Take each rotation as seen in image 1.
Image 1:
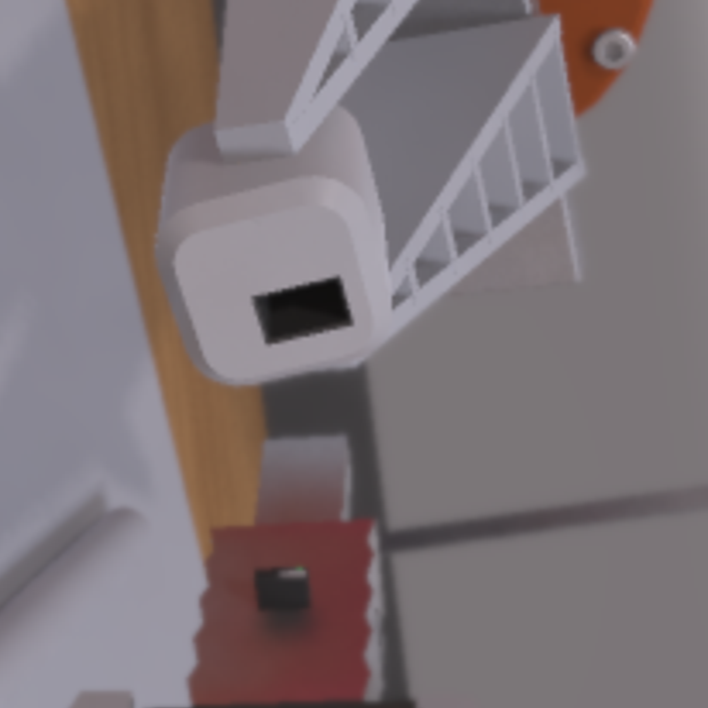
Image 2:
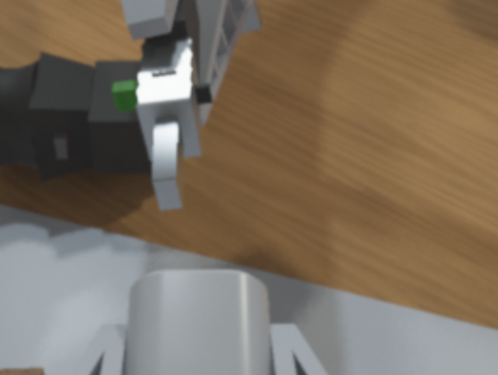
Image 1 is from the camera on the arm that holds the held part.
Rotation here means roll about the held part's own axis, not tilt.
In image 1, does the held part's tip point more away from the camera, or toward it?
away
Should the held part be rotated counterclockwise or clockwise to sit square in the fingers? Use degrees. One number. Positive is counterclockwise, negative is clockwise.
-7
